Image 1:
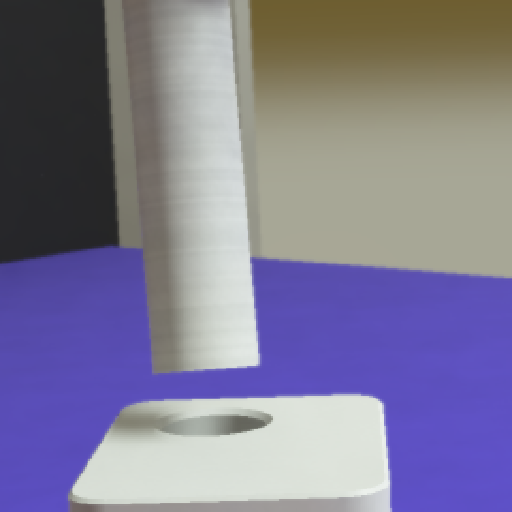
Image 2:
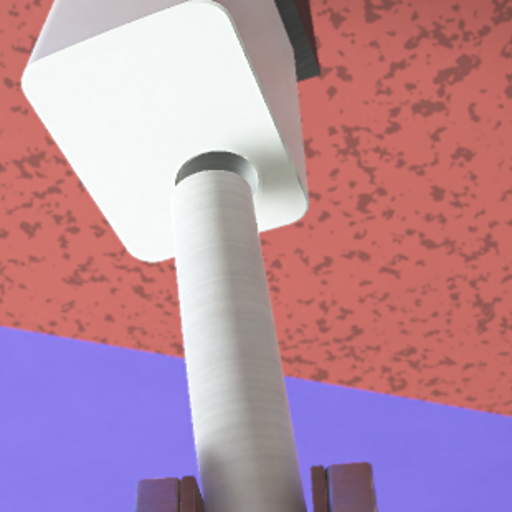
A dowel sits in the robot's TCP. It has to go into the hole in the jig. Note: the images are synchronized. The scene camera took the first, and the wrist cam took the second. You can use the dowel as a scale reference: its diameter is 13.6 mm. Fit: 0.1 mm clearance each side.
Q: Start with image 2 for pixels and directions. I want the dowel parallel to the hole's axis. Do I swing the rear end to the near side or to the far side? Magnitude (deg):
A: near side, 9°
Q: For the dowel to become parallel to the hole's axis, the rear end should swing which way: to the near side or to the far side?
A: near side
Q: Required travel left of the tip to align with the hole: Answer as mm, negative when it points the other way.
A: -1.3
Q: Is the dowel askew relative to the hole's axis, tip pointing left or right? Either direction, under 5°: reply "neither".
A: left
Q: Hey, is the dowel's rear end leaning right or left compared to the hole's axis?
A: right
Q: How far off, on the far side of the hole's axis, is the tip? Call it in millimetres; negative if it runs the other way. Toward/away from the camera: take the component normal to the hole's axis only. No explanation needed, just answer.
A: -3.5
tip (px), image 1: (206, 369)
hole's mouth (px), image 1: (213, 421)
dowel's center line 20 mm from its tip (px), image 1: (193, 214)
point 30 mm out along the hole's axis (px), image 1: (201, 194)
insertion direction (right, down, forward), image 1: [0.04, 0.98, 0.17]
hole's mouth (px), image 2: (219, 184)
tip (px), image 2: (211, 197)
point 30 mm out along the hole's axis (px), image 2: (216, 310)
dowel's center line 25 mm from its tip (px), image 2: (228, 324)
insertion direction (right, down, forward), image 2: [-0.06, -0.81, 0.58]
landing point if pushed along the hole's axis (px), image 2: (212, 169)
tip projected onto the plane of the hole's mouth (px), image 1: (209, 428)
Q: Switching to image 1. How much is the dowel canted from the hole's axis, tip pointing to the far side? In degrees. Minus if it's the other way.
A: -11
